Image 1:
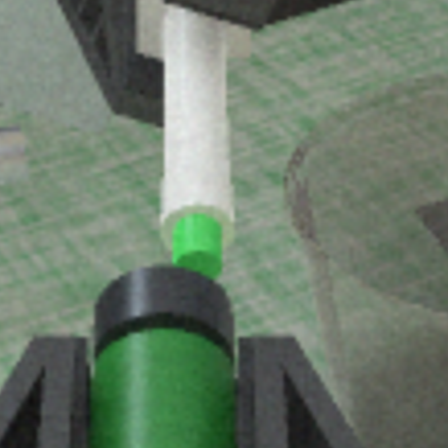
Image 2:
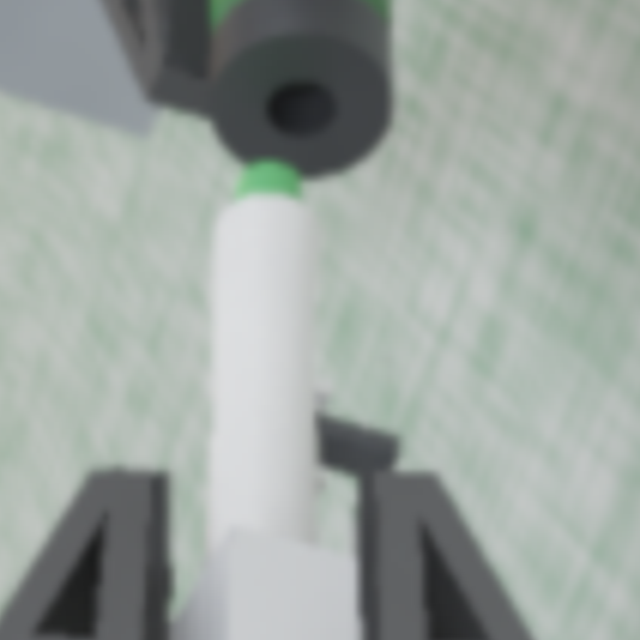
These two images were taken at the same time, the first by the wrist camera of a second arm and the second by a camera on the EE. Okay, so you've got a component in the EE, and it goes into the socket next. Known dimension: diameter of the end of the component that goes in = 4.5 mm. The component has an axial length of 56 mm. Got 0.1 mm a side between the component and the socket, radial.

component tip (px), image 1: (198, 267)
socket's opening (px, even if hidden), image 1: (163, 315)
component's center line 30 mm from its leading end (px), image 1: (195, 62)
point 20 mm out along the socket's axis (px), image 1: (164, 166)
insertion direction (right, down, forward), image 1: [-0.05, 0.76, -0.64]
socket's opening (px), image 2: (301, 109)
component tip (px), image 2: (268, 188)
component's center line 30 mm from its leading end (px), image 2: (262, 528)
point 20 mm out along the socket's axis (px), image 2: (300, 317)
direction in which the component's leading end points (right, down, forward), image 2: [0.05, -0.77, 0.64]
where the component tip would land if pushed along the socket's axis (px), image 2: (269, 139)
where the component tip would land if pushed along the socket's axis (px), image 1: (198, 307)

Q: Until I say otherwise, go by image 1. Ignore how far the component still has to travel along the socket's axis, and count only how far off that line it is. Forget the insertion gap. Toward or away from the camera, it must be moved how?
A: Away from the camera

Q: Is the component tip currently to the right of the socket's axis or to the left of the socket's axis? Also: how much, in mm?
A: right, 3.2 mm

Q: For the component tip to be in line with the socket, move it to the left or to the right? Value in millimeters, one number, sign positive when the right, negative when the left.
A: -3.2

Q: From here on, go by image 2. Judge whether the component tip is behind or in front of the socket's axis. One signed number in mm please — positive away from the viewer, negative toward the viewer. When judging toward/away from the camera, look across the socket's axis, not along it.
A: 2.5

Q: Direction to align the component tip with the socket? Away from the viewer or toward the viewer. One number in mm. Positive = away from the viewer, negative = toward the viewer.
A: -2.5
